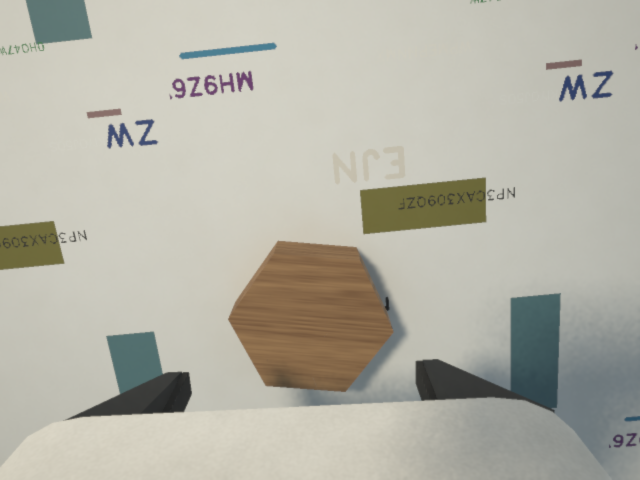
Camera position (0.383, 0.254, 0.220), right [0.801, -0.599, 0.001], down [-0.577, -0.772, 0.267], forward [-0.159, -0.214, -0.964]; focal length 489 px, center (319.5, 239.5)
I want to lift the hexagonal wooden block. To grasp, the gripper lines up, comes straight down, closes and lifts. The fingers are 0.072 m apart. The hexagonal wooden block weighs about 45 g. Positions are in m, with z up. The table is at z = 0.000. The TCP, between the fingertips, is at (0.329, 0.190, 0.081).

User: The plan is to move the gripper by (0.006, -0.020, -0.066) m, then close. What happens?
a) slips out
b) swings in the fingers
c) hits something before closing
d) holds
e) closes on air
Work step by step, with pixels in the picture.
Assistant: Open fingertips: (265, 327) and (422, 319)
Their height above the table: 0.015 m
Way in: a finger hits the hexagonal wooden block at (261, 339).
Answer: c

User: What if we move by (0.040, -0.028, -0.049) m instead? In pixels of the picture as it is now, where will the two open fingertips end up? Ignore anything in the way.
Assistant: (337, 315) and (509, 306)

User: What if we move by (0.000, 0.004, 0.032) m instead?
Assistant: (149, 440) and (430, 427)

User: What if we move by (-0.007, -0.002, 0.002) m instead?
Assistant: (175, 402) and (400, 391)

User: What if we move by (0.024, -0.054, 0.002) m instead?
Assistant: (350, 460) and (567, 450)

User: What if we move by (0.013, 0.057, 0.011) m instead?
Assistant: (78, 229) and (343, 214)

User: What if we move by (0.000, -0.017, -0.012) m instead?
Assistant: (231, 397) and (435, 387)

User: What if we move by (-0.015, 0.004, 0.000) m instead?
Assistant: (148, 397) and (370, 386)
